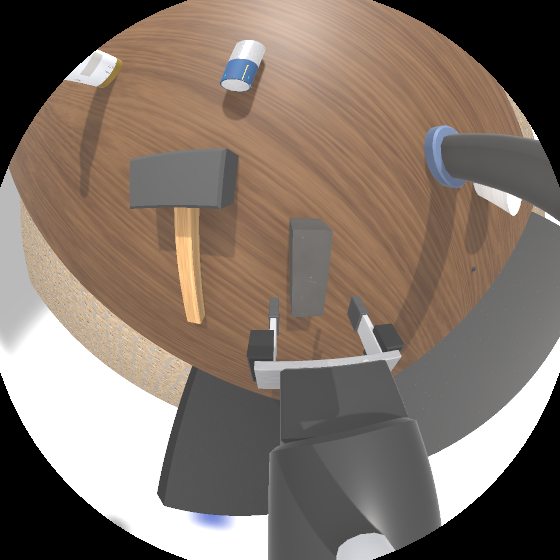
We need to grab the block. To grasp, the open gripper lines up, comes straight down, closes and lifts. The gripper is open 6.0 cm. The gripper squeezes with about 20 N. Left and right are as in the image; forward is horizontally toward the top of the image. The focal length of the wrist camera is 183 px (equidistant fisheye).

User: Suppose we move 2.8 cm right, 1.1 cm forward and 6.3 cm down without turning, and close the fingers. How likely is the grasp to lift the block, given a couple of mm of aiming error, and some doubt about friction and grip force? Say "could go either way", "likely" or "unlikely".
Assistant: unlikely

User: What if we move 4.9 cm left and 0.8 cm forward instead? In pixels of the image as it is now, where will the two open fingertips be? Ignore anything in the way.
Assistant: (219, 298) and (292, 299)

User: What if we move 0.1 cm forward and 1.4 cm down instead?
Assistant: (279, 296) and (344, 295)

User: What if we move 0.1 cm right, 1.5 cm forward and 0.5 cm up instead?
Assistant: (281, 295) and (356, 293)

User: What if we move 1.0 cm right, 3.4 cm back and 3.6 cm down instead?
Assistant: (288, 310) and (341, 309)

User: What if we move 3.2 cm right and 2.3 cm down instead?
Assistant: (313, 291) and (371, 290)

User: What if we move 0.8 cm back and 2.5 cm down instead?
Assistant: (279, 297) and (339, 296)

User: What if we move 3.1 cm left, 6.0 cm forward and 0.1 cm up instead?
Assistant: (232, 236) and (322, 235)

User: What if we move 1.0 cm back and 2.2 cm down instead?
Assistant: (279, 300) and (340, 299)
